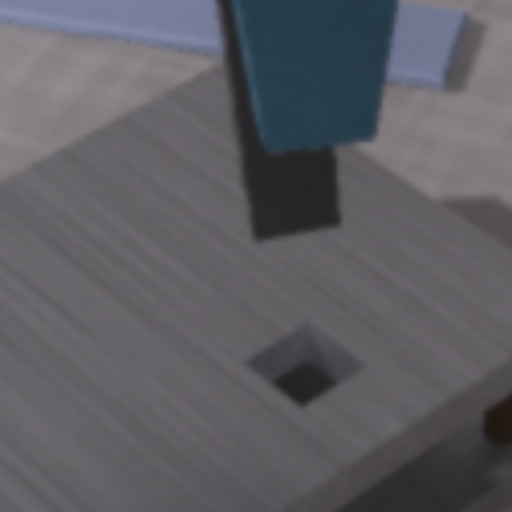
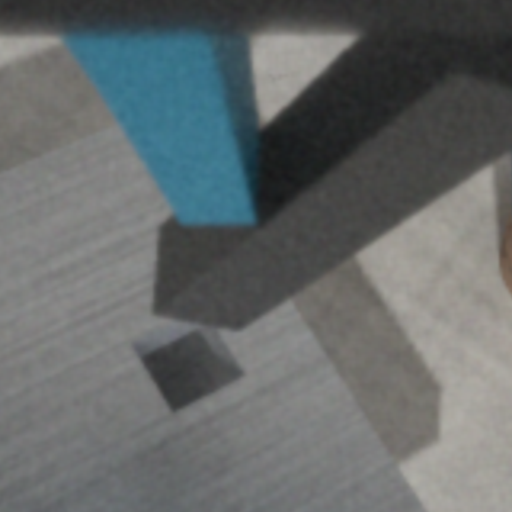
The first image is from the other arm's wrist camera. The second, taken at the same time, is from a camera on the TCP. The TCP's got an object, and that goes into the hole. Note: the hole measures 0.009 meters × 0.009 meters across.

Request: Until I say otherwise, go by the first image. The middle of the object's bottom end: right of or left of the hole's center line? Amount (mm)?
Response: left, 1.6 mm
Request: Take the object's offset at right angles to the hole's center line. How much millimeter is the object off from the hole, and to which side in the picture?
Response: 1.6 mm to the left
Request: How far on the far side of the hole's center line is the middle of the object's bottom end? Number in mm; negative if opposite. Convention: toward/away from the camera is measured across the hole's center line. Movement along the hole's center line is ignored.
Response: 0.6
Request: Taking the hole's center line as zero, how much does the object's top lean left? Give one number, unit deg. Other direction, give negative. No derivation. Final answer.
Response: 3
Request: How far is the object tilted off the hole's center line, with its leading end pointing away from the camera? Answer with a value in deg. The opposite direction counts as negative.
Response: 18
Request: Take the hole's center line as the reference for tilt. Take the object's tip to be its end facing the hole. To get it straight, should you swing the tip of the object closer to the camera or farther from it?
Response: closer
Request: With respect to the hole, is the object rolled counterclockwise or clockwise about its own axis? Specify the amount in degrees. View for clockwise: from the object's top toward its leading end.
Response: clockwise, 32°
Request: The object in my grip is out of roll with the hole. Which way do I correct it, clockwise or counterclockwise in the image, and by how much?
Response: Counterclockwise, by 32°.
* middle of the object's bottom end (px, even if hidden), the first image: (290, 201)
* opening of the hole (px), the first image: (304, 364)
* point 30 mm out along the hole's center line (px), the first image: (308, 136)
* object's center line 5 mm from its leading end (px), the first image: (287, 173)
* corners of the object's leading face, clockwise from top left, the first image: (247, 177), (320, 163), (334, 225), (259, 239)
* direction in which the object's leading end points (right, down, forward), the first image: [0.13, 0.45, 0.88]
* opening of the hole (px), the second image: (188, 359)
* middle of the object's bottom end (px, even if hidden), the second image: (196, 281)
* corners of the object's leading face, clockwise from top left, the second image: (162, 236), (235, 252), (230, 326), (156, 312)
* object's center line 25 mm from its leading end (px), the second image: (317, 185)
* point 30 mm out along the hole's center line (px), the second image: (215, 223)
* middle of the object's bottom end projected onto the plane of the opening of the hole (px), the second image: (179, 372)
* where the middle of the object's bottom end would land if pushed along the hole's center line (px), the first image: (288, 360)
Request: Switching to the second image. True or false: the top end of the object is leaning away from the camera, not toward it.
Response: False
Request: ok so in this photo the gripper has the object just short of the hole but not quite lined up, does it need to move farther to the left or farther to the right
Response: farther to the right
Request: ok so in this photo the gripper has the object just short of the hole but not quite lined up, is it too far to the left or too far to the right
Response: too far to the left
